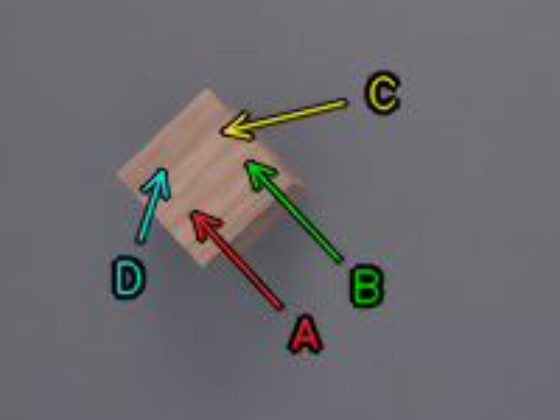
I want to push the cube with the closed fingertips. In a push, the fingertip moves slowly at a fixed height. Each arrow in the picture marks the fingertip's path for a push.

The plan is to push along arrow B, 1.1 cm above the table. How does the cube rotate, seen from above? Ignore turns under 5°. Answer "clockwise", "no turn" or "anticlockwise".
anticlockwise
